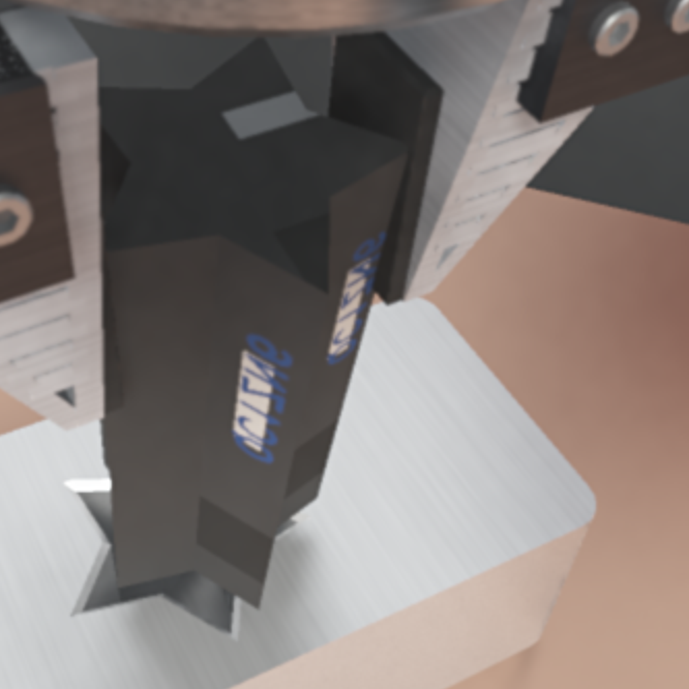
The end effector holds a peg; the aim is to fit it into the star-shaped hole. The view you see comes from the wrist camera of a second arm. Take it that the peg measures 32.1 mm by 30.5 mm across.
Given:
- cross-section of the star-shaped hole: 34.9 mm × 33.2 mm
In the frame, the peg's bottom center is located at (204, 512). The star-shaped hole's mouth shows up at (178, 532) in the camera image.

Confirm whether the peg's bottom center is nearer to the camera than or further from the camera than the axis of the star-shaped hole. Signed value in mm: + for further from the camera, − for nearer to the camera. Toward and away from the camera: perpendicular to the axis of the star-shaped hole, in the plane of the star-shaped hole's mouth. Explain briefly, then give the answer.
Bottom at (204, 512), star-shaped hole at (178, 532)
Gap along the axis ≈ 5.6 mm
Pushed straight in, it lands at (206, 534)
Its miss has a component of 3.4 px nearer to the camera
Scale that way ≈ 5.55 px/mm
Offset = 3.4 / 5.55 = 0.6 mm
So: -0.6
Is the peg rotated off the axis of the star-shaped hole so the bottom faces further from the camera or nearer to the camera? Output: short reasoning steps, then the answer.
Bottom at (204, 512)
50 mm back along its center line: (223, 302)
If it were straight, that would be at (192, 250)
The difference has a component of 49.2 px nearer to the camera
At about 6.32 px/mm, that's 49.2 / 6.32 = 7.8 mm
Its tail end leans asin(7.8 / 50) = 9° that way, so its bottom points further from the camera
So: Further
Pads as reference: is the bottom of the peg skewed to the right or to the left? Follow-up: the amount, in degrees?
0°
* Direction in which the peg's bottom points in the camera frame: [-0.12, 0.51, 0.85]
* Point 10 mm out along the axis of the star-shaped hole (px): (174, 493)
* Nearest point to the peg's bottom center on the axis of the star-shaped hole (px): (176, 510)
